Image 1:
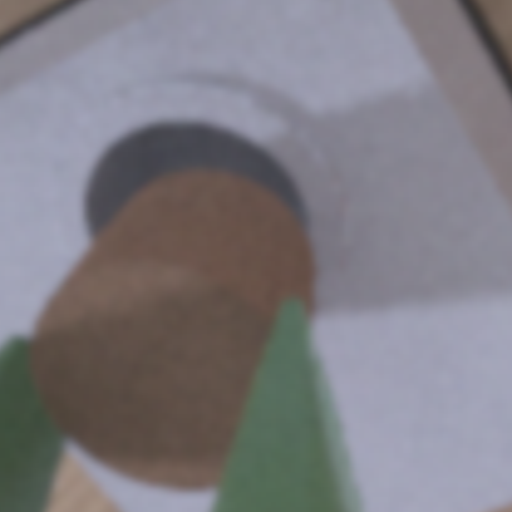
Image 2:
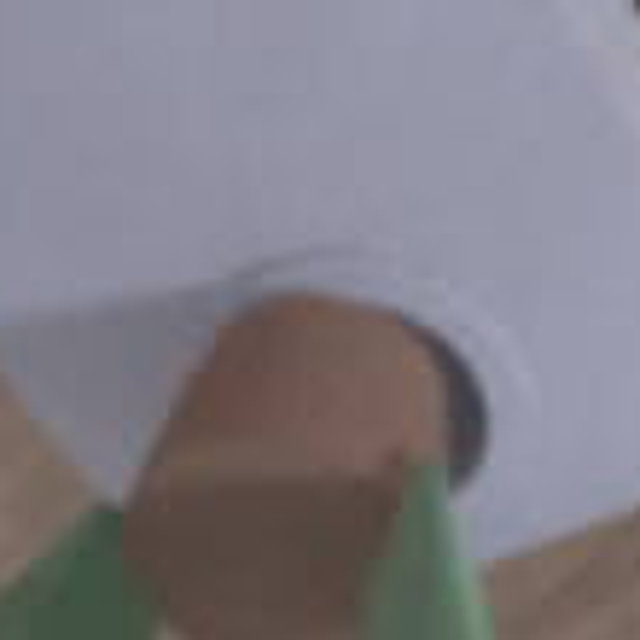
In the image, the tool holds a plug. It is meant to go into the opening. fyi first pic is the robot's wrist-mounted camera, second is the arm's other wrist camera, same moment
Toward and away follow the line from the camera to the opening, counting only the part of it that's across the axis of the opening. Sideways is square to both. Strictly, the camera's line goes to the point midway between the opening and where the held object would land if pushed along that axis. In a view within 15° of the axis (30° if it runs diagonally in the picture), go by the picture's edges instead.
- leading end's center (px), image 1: (214, 263)
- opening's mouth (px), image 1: (195, 224)
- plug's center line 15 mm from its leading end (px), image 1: (187, 324)
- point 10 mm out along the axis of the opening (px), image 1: (177, 266)
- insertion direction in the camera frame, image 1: [-0.01, -0.54, 0.84]
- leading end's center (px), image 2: (322, 396)
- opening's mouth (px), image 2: (354, 416)
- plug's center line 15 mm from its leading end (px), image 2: (298, 485)
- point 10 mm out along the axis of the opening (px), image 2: (338, 470)
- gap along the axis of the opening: 2 mm
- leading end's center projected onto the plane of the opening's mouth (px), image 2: (327, 384)
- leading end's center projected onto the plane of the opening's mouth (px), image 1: (218, 253)

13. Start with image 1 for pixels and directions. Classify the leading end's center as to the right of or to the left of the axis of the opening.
right

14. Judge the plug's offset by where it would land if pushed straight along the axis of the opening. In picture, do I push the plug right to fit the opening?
No

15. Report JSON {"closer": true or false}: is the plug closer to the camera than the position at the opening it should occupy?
{"closer": false}
